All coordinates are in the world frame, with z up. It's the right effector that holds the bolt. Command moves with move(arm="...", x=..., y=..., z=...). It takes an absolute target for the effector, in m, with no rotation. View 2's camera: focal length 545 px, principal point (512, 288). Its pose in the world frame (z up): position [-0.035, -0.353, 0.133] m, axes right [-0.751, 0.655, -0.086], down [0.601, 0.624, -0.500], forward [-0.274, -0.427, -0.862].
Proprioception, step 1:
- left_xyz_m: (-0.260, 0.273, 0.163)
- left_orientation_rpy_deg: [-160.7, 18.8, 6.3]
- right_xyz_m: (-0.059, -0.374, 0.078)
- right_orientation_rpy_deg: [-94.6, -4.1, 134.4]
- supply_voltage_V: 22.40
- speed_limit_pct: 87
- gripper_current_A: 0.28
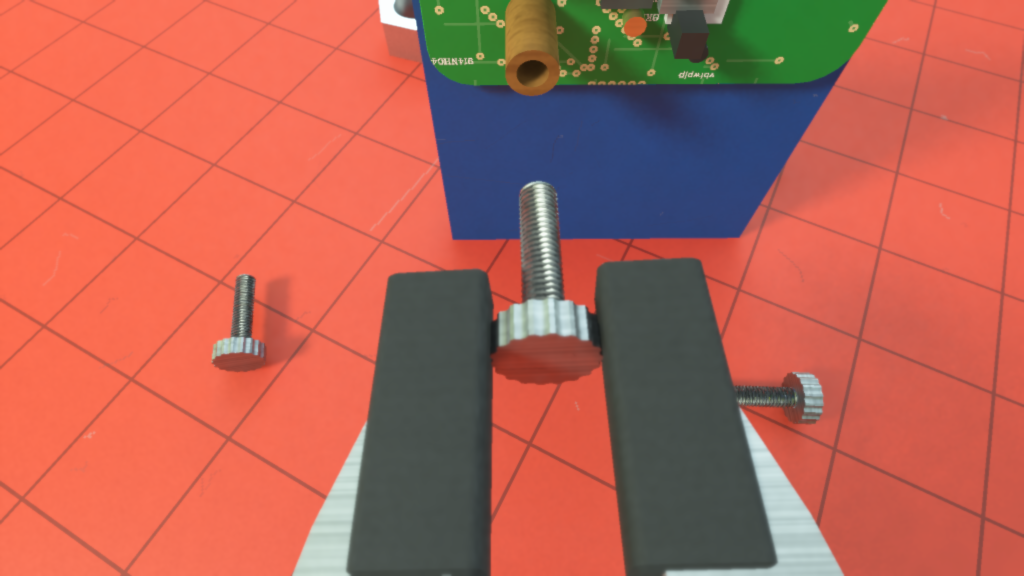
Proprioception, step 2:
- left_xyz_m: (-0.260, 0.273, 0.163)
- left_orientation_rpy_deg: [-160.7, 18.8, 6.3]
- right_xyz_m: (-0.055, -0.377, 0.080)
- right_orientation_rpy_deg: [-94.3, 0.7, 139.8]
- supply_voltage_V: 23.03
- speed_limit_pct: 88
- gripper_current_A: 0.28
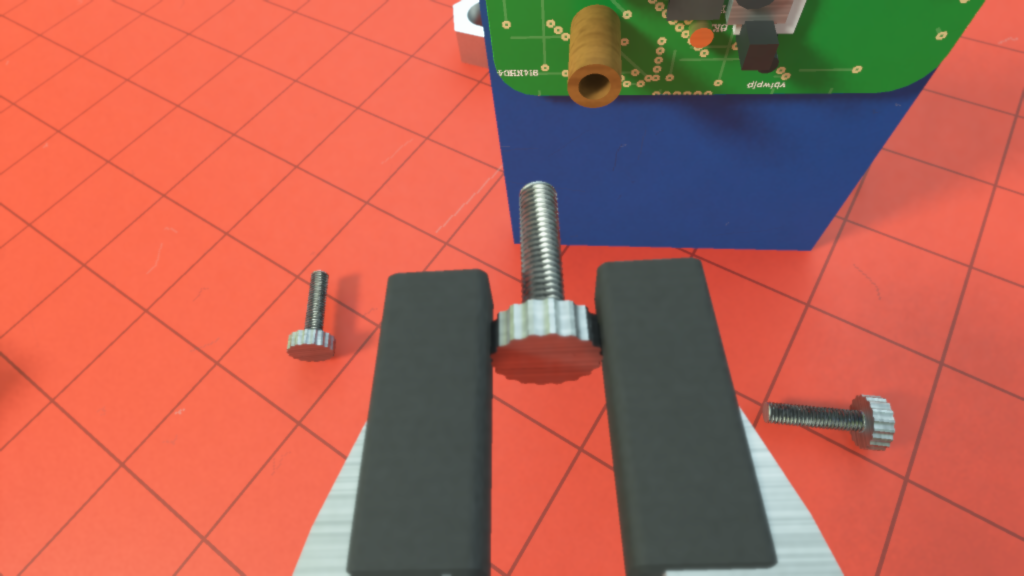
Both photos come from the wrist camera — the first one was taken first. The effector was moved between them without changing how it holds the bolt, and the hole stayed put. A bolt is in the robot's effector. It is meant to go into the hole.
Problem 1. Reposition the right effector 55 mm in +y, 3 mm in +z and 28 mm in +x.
move(arm="right", x=-0.027, y=-0.322, z=0.083)
